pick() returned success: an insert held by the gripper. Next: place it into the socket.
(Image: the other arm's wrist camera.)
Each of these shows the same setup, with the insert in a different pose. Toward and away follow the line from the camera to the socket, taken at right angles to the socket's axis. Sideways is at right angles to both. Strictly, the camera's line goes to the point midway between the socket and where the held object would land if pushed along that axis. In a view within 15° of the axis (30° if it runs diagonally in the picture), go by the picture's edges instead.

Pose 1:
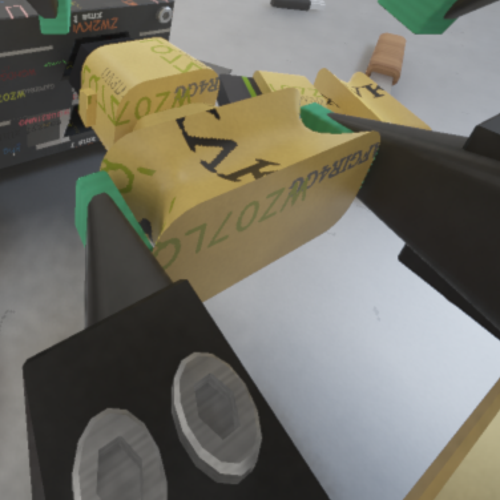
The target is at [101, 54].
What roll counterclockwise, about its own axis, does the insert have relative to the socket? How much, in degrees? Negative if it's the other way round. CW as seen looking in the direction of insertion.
0
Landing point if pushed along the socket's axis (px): [101, 54]

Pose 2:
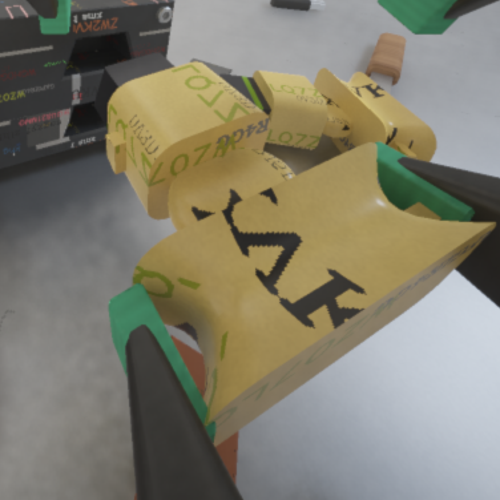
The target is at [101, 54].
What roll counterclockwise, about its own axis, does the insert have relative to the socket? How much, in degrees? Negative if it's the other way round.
+8
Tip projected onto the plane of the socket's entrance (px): [108, 54]

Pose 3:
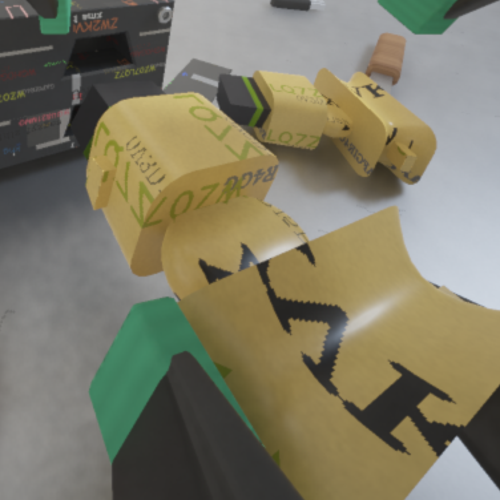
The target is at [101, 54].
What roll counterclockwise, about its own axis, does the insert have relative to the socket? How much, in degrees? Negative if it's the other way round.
-8
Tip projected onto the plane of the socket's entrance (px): [83, 62]

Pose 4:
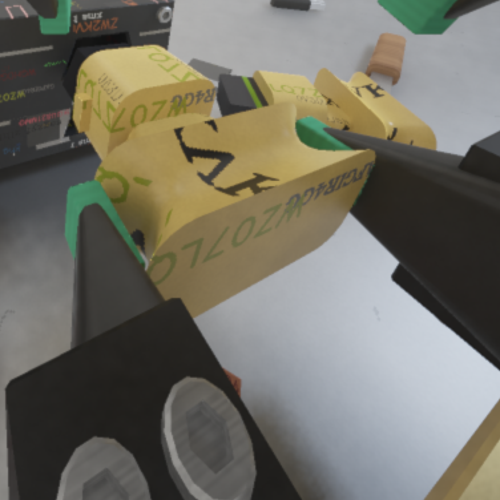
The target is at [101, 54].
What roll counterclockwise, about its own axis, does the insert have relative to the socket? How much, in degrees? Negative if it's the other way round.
-3
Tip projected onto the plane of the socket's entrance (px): [96, 58]

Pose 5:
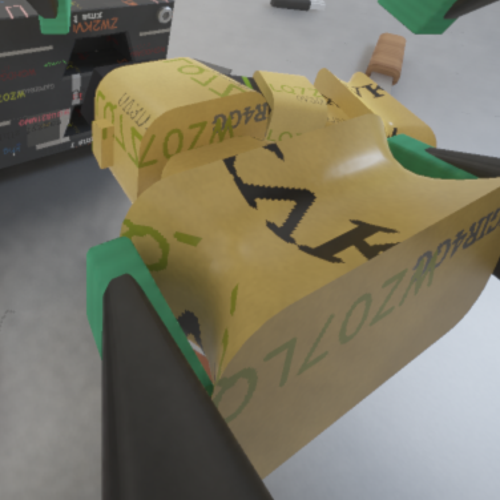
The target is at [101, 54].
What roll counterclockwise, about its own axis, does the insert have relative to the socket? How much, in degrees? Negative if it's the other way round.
0
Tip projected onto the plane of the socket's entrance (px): [95, 55]

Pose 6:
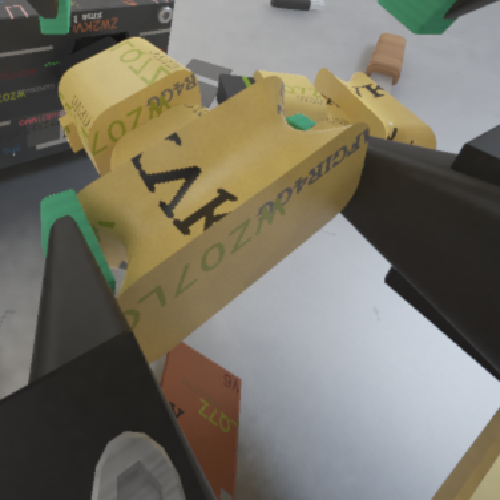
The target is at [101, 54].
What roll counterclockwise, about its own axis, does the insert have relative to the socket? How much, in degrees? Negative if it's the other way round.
+19
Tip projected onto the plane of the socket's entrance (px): [86, 58]

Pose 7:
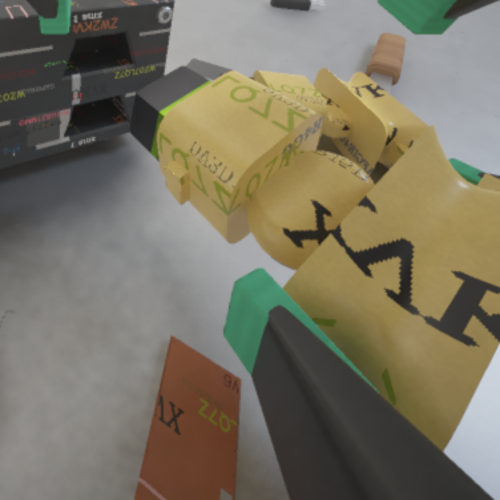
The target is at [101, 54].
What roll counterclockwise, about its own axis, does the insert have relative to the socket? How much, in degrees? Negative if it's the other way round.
+14
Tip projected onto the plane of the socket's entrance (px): [124, 61]

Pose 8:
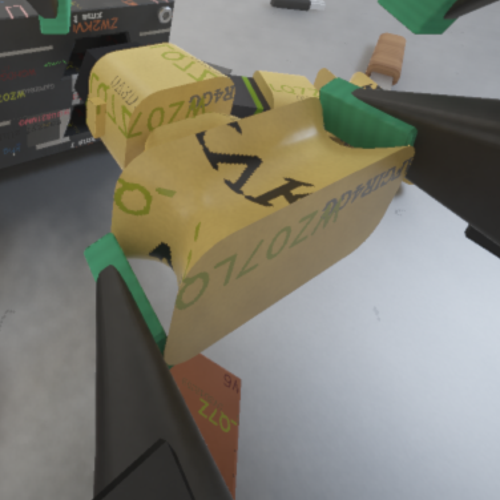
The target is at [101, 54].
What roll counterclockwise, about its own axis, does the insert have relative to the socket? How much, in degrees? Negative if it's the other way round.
0
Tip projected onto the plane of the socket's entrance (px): [101, 53]
